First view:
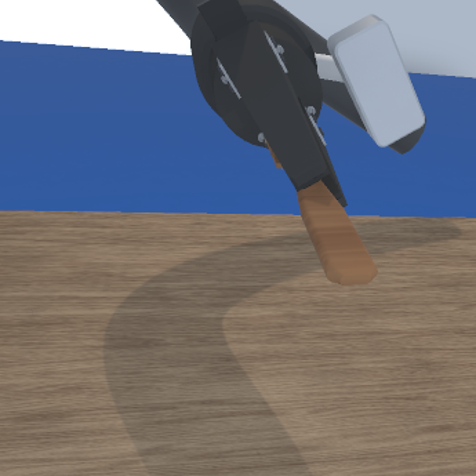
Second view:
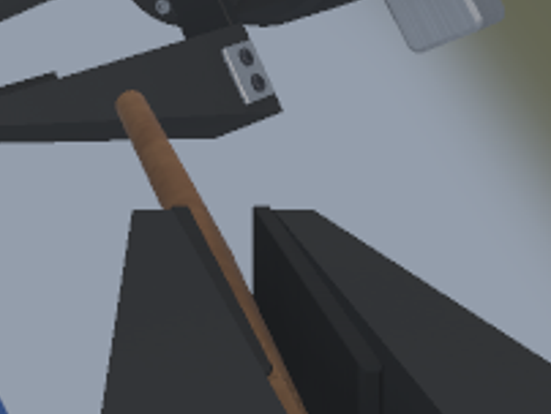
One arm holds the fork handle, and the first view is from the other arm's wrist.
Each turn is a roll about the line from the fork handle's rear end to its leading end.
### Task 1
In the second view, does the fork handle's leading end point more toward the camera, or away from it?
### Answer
Away
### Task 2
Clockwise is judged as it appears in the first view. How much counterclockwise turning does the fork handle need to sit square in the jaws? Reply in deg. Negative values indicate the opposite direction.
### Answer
29
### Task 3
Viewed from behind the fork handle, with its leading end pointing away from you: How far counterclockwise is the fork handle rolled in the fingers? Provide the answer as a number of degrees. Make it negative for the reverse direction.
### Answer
29
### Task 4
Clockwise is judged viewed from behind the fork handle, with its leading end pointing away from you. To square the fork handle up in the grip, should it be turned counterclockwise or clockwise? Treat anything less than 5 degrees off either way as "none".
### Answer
Clockwise
